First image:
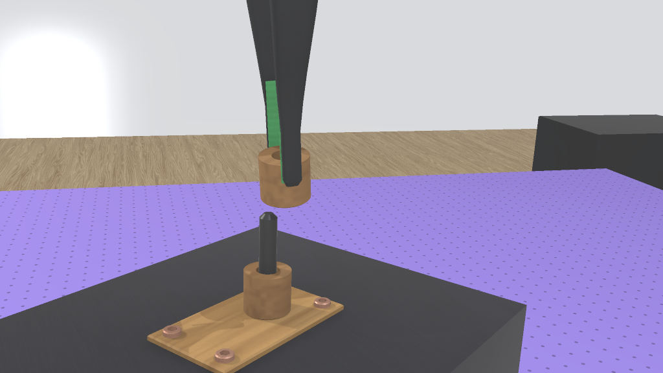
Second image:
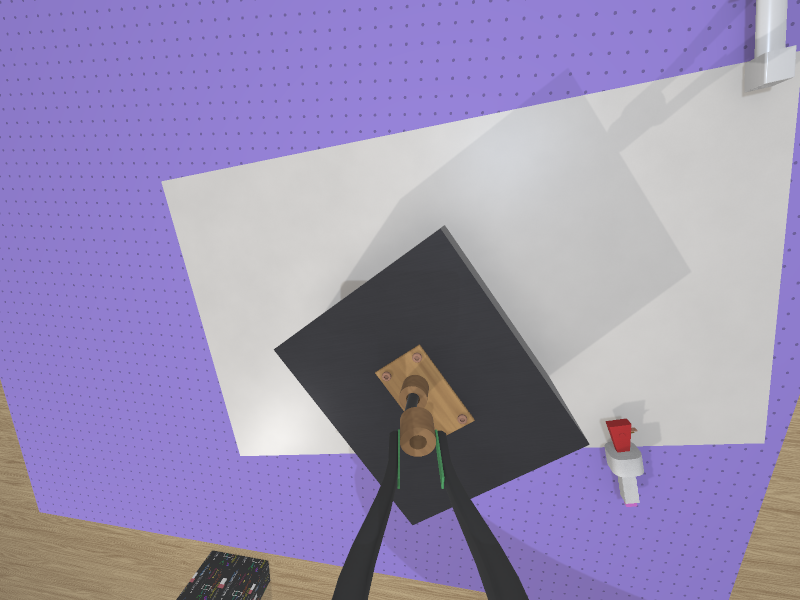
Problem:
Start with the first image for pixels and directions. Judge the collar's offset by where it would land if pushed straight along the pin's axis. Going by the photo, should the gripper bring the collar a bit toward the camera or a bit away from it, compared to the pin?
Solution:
A bit away from the camera, 4 mm.
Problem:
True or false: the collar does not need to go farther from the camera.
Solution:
False
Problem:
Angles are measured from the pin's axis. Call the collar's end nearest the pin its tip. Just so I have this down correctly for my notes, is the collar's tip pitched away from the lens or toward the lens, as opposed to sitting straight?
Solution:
Away
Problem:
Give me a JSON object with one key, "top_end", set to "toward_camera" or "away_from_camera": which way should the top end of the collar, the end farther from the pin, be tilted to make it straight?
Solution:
{"top_end": "away_from_camera"}
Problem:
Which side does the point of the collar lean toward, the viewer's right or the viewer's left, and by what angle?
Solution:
The viewer's right, 3°
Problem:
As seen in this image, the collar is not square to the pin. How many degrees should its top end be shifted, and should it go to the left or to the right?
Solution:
3 degrees, to the right
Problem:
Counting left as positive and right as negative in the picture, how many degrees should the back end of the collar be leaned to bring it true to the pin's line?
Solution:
-3°
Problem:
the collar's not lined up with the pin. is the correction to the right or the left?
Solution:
to the left
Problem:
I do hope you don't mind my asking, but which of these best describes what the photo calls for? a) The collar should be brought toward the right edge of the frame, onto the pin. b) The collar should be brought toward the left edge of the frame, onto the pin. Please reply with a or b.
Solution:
b
